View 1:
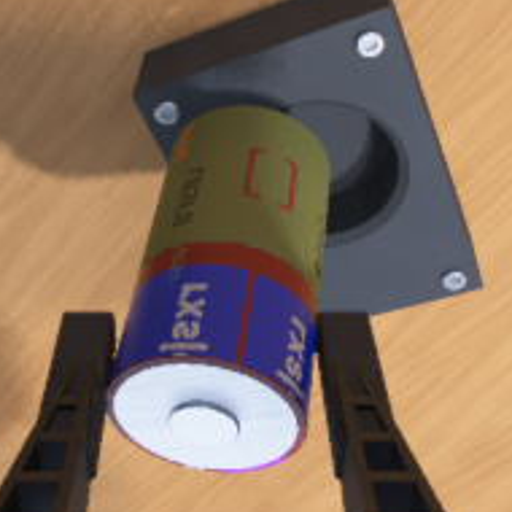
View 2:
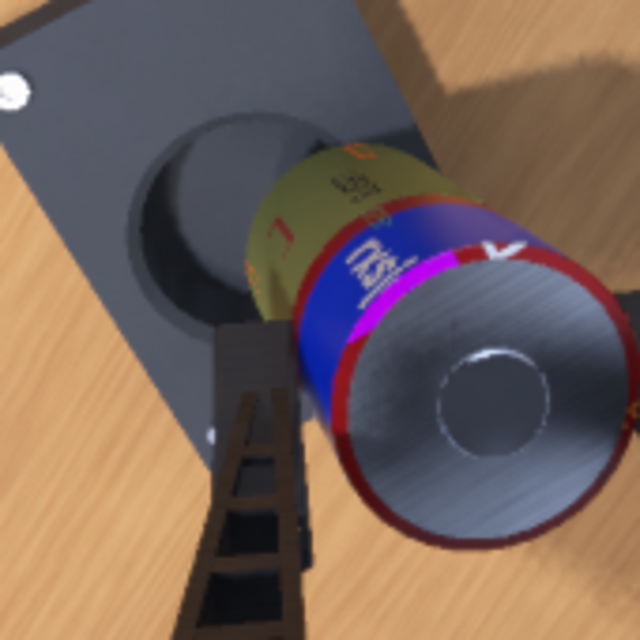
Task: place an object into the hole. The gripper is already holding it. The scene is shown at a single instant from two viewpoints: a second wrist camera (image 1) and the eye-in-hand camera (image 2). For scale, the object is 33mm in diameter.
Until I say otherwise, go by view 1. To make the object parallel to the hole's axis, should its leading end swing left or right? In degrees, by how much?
left, 5 degrees

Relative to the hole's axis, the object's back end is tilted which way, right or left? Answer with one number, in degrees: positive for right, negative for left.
-5

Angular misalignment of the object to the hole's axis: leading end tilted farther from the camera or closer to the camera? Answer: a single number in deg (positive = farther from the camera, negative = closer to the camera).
-8

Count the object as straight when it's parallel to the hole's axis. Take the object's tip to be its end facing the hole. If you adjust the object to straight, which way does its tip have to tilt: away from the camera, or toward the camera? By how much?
Away from the camera, 8 degrees

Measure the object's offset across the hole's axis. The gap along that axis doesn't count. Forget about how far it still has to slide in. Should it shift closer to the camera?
No
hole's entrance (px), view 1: [319, 178]
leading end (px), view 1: [250, 167]
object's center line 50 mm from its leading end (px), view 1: [214, 364]
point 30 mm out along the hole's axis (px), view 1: [322, 271]
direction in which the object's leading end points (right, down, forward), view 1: [0.15, -0.70, 0.70]
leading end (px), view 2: [356, 253]
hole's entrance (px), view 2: [255, 234]
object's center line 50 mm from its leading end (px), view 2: [458, 365]
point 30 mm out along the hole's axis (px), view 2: [274, 323]
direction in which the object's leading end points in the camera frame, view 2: [-0.18, -0.17, 0.97]
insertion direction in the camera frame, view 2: [-0.12, -0.31, 0.94]
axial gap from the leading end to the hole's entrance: 0.002 m
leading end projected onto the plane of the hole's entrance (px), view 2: [354, 247]
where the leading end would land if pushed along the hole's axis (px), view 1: [250, 161]
